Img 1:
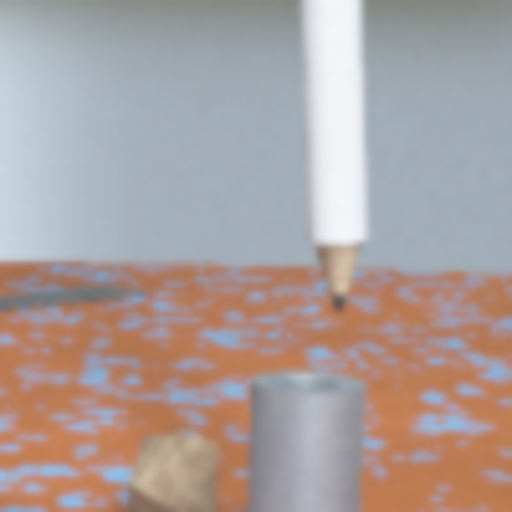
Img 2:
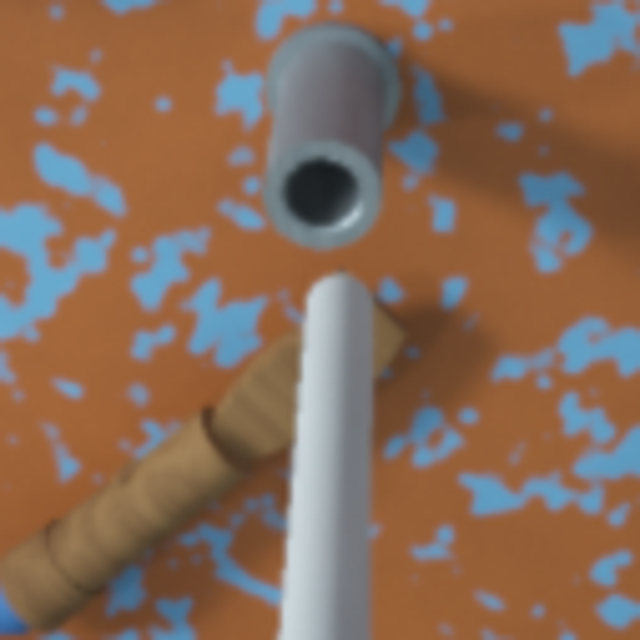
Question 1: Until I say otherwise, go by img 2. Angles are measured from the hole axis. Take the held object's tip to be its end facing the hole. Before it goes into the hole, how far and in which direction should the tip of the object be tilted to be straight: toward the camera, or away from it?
3.5° toward the camera

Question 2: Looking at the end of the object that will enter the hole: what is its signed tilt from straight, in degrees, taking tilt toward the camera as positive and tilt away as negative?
-3.5°

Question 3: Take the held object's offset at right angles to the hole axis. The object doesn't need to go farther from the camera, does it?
No, it doesn't.

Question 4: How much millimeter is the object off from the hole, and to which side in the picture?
3.1 mm to the right

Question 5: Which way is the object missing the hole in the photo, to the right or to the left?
It's missing it to the right.
